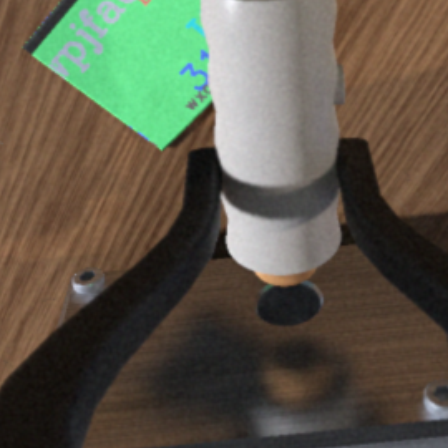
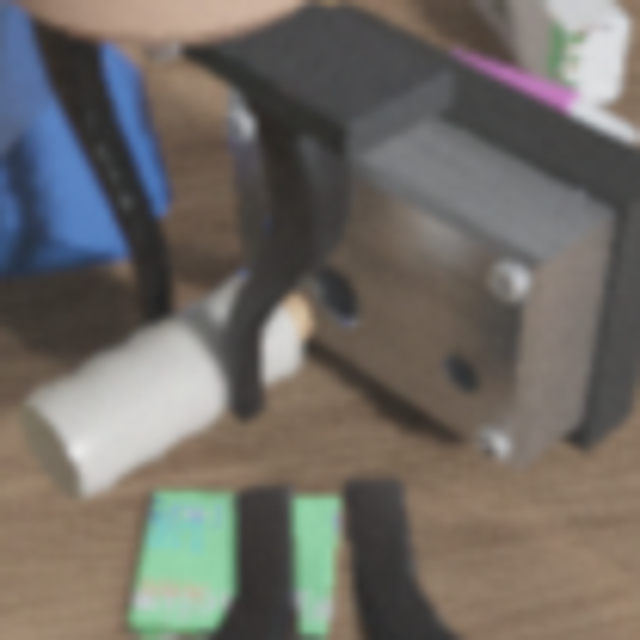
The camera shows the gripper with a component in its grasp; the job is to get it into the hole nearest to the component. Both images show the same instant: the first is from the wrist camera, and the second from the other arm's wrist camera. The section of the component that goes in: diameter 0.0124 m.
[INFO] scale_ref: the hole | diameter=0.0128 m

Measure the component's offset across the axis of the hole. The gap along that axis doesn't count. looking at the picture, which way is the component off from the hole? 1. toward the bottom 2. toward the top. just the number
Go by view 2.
2
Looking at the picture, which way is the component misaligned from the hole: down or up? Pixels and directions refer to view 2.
Up
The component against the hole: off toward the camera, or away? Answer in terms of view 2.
toward the camera
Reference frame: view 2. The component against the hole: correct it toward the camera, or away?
away
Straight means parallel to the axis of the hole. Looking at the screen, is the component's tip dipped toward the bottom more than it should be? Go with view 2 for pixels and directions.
Yes
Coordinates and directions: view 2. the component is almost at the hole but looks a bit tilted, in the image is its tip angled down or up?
its tip is angled down.
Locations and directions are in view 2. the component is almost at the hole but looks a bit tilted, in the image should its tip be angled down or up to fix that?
its tip should be angled up.
